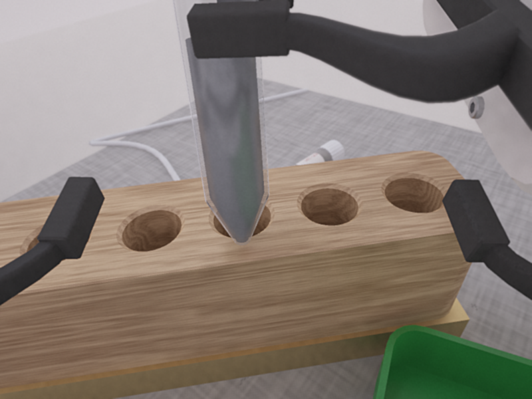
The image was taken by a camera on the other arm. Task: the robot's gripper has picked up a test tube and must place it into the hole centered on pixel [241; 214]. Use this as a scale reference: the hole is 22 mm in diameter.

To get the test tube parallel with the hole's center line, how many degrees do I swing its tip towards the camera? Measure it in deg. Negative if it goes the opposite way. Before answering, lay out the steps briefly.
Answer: Tip at (242, 240)
50 mm back along its center line: (226, 92)
If it were straight, that would be at (221, 102)
The difference has a component of 12.1 px further from the camera
At about 1.62 px/mm, that's 12.1 / 1.62 = 7.5 mm
Its top leans asin(7.5 / 50) = 9° that way, so its tip points nearer to the camera
Answer: -9
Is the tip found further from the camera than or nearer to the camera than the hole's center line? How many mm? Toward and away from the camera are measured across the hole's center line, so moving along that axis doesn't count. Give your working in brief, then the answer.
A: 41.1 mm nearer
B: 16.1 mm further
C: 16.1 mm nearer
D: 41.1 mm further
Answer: Tip at (242, 240), hole at (241, 214)
Gap along the axis ≈ 2.7 mm
Pushed straight in, it lands at (243, 246)
Its miss has a component of 31.3 px nearer to the camera
Scale that way ≈ 1.94 px/mm
Offset = 31.3 / 1.94 = 16.1 mm
Answer: C
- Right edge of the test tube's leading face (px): (249, 239)
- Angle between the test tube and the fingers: 90°
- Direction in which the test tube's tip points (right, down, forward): [0.05, 0.85, 0.52]
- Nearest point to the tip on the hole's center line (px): (240, 209)
